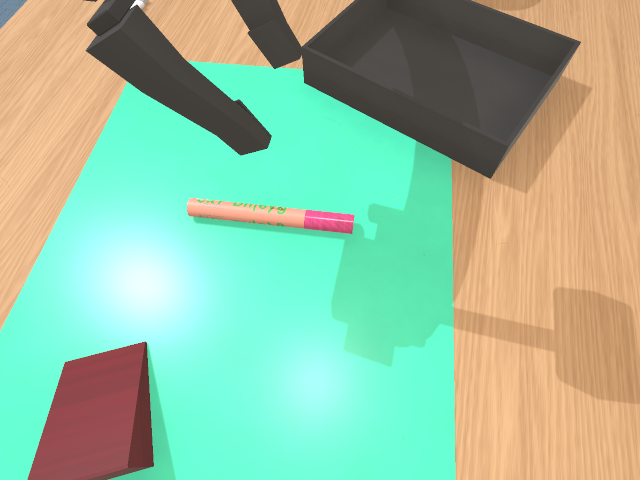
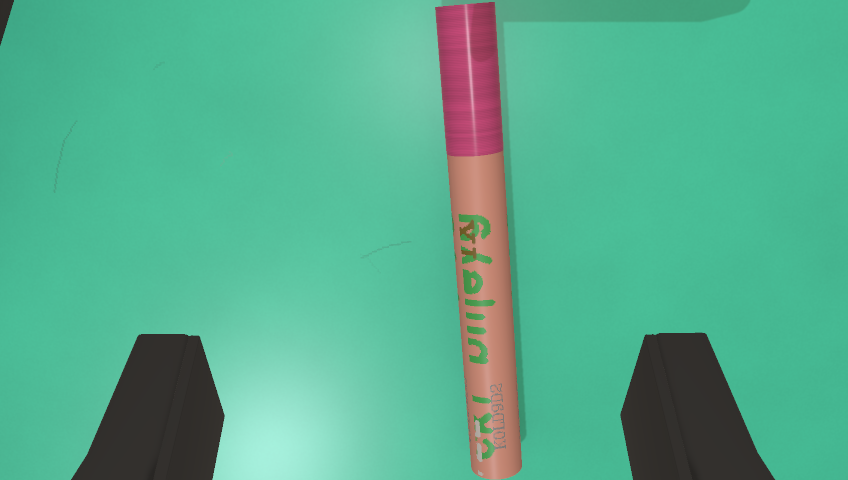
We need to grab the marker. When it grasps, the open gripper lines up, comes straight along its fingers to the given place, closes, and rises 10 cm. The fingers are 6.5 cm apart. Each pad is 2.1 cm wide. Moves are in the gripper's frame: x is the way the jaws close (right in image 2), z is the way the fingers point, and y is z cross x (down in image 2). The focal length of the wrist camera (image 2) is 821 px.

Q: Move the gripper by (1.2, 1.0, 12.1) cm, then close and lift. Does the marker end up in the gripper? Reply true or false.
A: true

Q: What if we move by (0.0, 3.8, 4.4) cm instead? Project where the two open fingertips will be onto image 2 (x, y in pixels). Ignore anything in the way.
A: (278, 314) and (565, 313)

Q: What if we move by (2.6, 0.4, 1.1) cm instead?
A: (381, 338) and (767, 337)

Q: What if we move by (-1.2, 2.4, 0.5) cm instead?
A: (173, 429) and (533, 428)

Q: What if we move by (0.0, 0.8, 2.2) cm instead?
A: (242, 298) and (601, 297)
